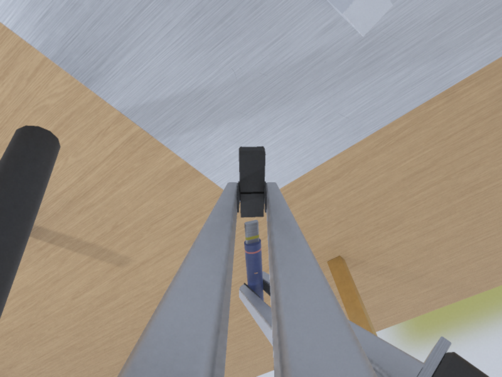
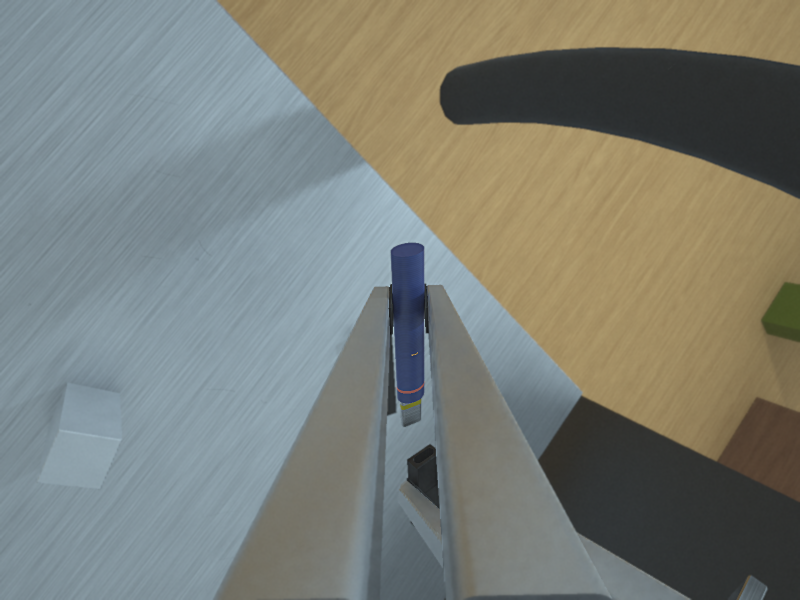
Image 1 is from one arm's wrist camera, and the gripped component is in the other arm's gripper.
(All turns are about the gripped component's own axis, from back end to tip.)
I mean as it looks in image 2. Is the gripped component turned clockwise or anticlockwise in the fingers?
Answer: anticlockwise

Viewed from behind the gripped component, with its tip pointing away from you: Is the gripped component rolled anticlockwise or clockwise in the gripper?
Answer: anticlockwise

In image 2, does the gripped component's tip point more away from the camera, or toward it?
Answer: away

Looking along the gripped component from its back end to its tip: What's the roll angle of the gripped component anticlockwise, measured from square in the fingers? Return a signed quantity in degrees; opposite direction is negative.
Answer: +26.0

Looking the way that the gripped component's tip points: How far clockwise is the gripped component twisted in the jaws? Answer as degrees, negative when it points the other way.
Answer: -26.0
